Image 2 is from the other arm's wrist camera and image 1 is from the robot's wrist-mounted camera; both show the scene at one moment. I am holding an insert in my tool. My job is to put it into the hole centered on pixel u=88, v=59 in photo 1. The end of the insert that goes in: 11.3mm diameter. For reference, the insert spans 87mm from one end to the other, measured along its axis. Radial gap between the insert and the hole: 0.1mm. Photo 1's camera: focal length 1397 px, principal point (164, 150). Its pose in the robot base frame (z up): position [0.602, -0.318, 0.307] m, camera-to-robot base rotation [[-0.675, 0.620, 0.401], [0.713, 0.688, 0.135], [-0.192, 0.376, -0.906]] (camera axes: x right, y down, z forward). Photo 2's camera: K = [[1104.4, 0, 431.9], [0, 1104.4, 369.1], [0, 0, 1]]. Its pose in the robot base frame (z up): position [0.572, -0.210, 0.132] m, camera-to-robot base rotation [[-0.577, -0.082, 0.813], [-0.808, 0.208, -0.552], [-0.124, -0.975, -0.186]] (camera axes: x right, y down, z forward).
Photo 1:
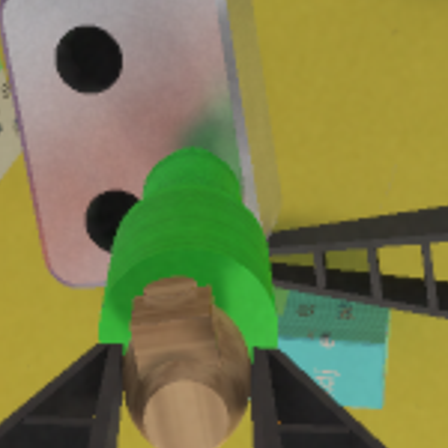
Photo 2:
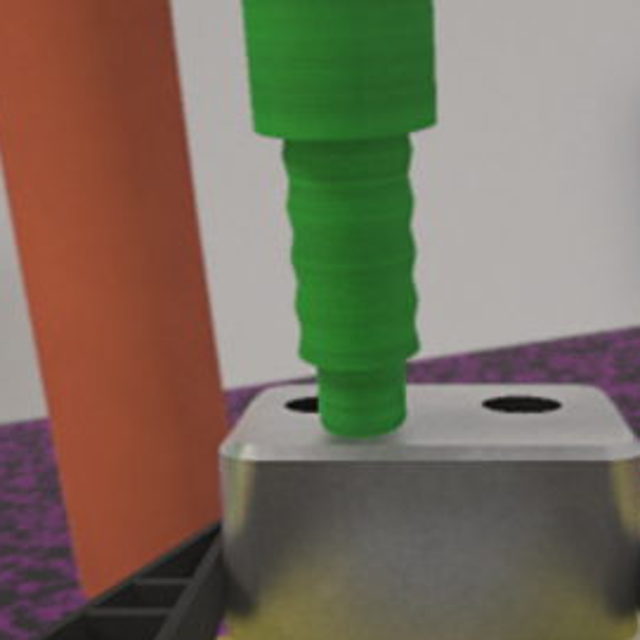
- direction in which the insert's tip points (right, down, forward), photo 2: [0.03, 0.93, 0.37]
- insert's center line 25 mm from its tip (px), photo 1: (190, 227)
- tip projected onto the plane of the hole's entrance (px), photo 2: (363, 428)
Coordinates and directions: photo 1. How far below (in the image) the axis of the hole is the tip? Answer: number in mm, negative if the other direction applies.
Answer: 19.0
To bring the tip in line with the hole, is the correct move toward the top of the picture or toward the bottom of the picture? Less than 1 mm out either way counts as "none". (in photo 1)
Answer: up
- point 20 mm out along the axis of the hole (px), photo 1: (54, 86)
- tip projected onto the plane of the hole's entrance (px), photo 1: (193, 177)
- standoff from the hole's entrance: 1.1 mm
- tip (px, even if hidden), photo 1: (192, 179)
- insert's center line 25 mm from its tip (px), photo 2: (352, 233)
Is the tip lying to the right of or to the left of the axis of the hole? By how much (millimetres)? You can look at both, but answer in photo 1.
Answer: 17.6 mm right
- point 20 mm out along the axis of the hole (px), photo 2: (523, 264)
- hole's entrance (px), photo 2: (521, 404)
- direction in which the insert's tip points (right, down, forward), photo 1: [0.03, -0.27, 0.96]
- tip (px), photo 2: (363, 420)
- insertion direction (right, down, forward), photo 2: [0.00, 0.98, 0.19]
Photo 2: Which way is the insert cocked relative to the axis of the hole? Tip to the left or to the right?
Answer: right
